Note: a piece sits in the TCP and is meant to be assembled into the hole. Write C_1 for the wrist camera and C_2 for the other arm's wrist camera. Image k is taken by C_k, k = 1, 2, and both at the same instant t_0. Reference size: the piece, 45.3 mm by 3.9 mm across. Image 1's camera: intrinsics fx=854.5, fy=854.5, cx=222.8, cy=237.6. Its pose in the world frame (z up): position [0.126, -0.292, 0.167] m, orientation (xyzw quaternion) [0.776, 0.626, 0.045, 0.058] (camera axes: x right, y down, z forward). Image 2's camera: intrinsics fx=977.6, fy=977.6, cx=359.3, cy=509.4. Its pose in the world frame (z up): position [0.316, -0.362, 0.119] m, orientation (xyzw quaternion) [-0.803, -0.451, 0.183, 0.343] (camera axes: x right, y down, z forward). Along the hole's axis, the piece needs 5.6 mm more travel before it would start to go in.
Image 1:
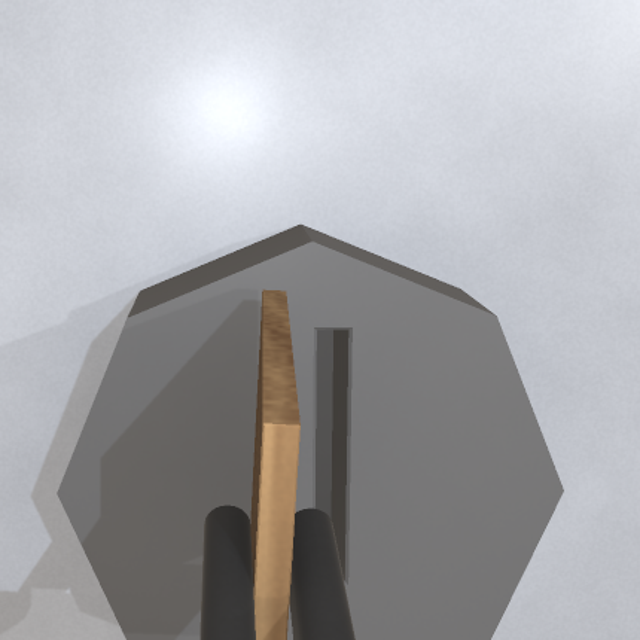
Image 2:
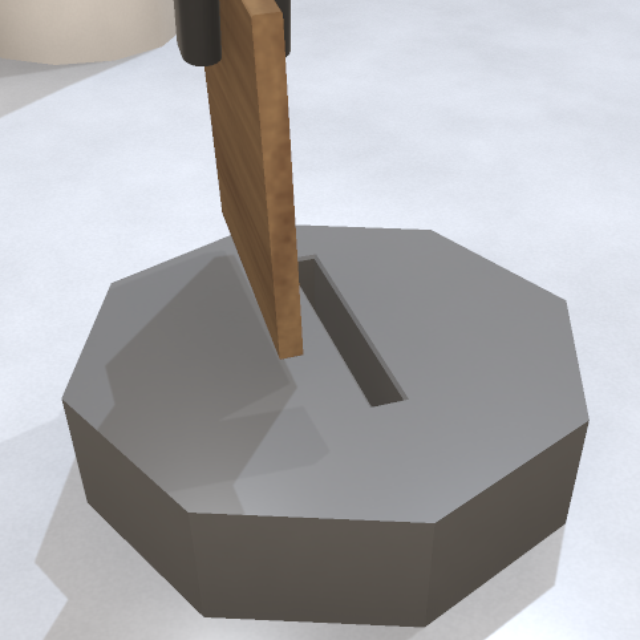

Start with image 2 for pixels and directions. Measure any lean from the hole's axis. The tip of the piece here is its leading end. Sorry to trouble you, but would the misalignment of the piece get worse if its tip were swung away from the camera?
Yes
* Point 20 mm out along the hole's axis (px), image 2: [340, 218]
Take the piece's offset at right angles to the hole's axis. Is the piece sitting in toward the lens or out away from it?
out
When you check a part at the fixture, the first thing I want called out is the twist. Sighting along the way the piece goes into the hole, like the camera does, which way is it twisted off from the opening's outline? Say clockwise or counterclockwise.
clockwise
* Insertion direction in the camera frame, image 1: [0.00, -0.15, 0.99]
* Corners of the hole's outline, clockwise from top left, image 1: [317, 330], [349, 330], [345, 582], [314, 583]
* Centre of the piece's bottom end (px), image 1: [267, 419]
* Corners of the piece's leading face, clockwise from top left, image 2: [222, 213], [242, 210], [303, 355], [279, 360]
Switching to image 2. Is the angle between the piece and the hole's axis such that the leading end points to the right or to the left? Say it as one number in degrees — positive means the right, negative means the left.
1
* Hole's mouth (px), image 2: [340, 323]
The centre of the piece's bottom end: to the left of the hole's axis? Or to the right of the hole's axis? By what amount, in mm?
Left, 13.9 mm
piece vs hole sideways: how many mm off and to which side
13.9 mm, left
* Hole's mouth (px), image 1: [331, 459]
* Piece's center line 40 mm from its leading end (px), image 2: [237, 46]
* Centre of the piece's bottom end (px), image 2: [259, 279]
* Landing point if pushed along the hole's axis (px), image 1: [265, 407]
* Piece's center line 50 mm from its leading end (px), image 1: [270, 602]
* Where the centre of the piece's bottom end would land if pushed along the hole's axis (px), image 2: [261, 306]
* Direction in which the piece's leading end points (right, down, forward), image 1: [0.04, -0.20, 0.98]
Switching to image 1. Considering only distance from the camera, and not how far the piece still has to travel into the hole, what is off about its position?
It is too close to the camera
